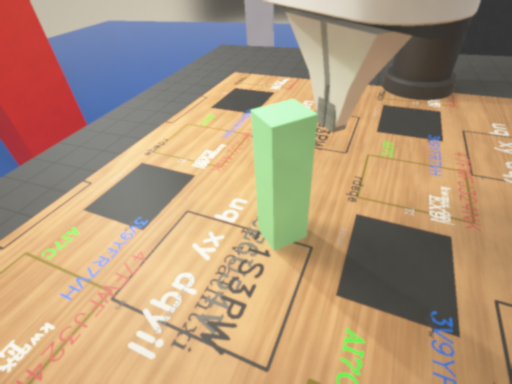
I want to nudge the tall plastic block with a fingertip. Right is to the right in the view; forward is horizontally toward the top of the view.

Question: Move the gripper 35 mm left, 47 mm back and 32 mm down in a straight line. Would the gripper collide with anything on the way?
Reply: Yes.
